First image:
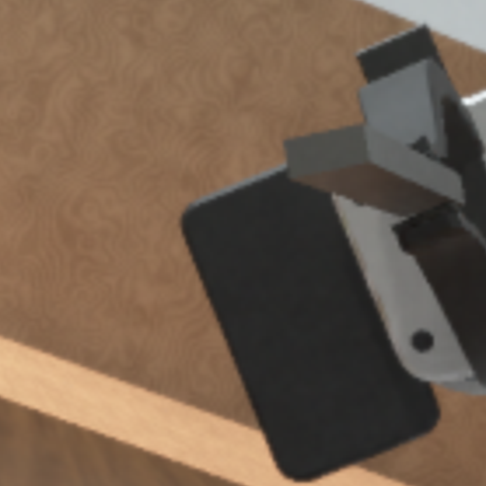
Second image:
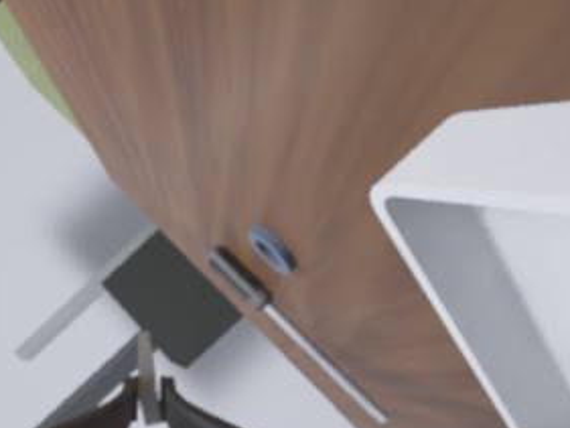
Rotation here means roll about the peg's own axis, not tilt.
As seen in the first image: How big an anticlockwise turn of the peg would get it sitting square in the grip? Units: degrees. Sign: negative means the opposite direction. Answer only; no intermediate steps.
12
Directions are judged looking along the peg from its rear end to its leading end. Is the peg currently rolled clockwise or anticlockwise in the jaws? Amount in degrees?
12° anticlockwise
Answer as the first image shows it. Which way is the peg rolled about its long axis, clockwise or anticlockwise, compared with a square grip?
Clockwise
